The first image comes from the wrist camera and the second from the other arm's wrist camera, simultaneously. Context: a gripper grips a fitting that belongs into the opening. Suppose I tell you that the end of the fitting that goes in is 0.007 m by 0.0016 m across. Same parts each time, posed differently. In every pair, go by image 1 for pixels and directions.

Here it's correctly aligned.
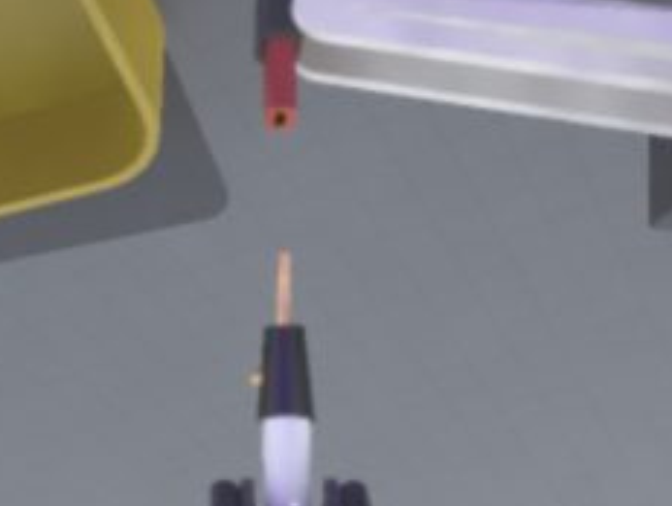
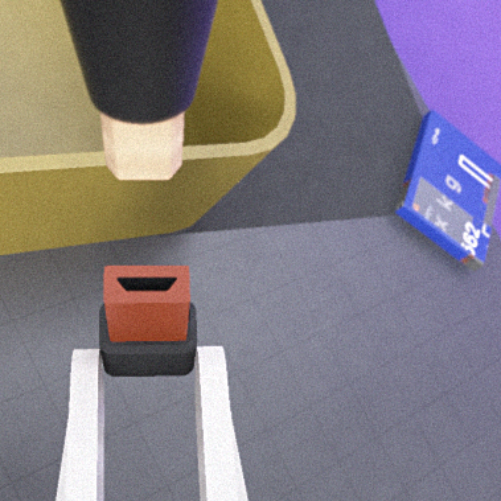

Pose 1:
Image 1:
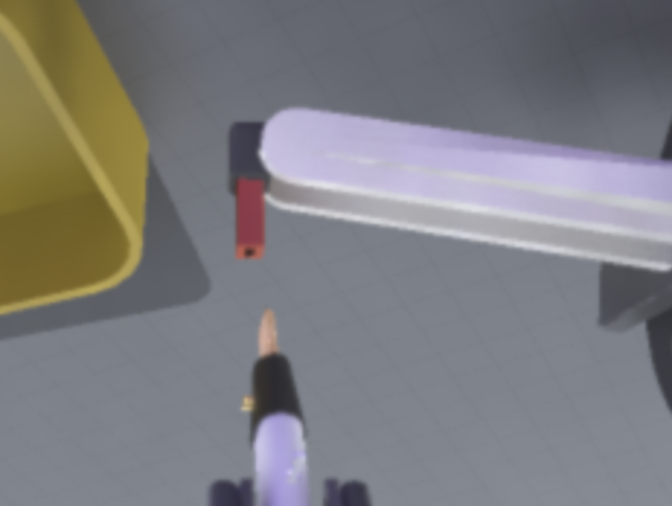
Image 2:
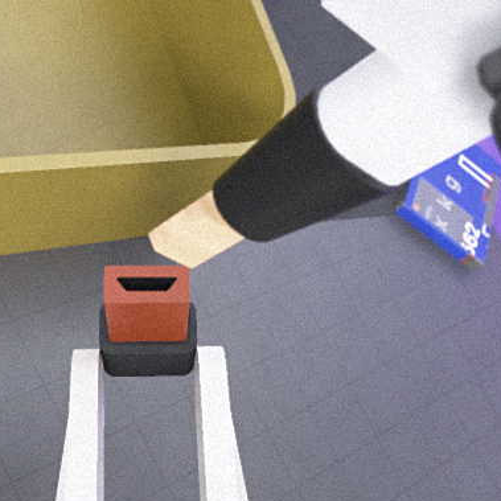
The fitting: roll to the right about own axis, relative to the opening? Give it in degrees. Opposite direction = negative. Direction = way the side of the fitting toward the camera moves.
+10

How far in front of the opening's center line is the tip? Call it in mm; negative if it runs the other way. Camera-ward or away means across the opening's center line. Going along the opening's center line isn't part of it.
+3

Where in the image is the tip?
[266, 321]

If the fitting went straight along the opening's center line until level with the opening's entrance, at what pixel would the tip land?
[265, 248]

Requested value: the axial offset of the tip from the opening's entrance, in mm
13 mm

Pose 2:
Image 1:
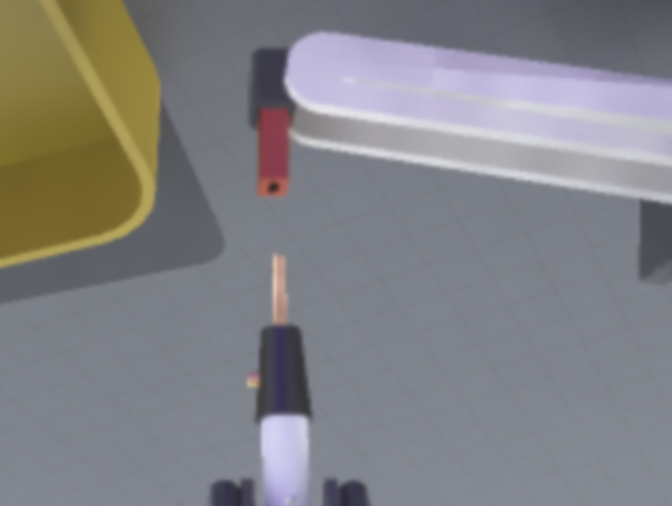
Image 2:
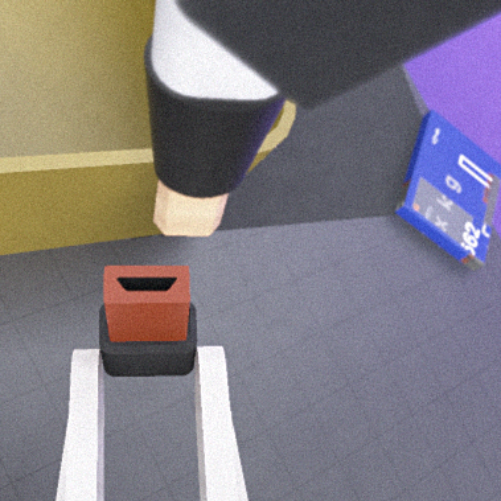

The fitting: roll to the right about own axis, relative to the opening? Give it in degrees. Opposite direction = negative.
0

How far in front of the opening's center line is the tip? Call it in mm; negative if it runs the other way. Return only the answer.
+4

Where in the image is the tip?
[278, 260]

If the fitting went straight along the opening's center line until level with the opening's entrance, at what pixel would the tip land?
[277, 180]

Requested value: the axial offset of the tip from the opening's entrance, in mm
14 mm

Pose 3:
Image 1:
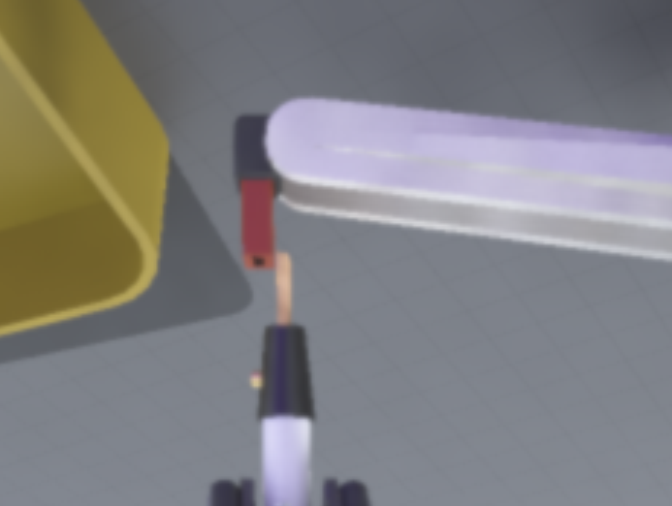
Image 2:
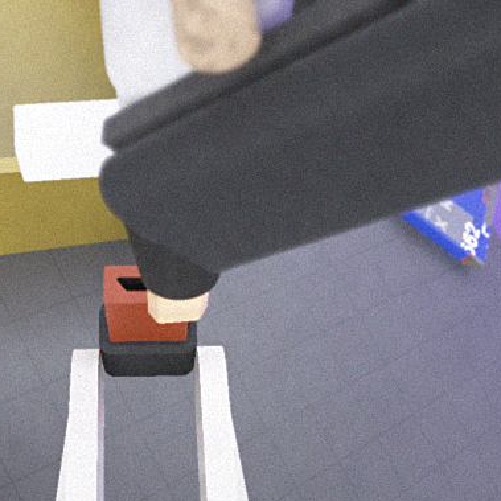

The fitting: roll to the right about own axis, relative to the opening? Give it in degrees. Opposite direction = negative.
-4

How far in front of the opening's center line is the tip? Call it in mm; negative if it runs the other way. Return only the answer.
+4

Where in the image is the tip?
[283, 256]

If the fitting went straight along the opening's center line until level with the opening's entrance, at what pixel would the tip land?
[283, 256]

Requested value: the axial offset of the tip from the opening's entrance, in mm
0 mm
